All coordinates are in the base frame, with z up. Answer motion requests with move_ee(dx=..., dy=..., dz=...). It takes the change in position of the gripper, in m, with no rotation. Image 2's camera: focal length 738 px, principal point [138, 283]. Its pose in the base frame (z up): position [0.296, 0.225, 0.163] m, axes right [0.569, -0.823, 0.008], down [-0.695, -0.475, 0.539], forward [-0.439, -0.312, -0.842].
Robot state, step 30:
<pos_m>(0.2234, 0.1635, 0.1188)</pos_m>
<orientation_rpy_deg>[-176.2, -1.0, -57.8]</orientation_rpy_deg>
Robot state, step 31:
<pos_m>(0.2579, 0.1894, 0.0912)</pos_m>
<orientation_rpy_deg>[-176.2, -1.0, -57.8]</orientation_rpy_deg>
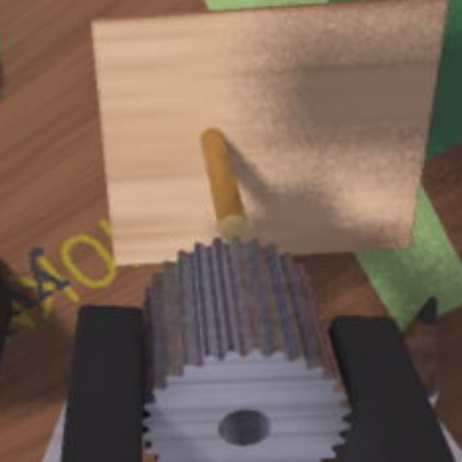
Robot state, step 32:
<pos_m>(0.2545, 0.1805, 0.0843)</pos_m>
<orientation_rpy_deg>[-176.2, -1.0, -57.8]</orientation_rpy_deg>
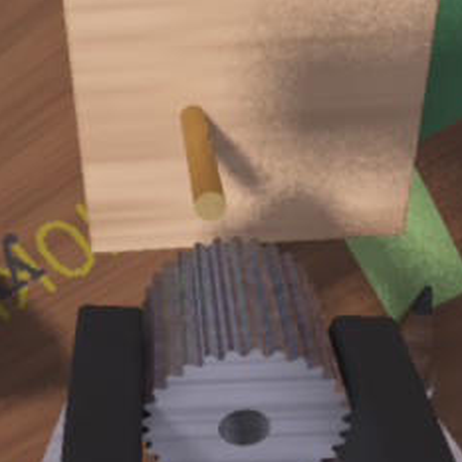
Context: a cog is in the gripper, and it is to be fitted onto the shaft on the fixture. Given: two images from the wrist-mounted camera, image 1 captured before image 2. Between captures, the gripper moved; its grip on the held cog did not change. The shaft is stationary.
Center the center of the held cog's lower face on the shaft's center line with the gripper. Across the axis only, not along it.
move_ee(dx=0.0014, dy=0.0010, dz=0.0000)
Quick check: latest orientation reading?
[-176.2, -1.0, -57.8]
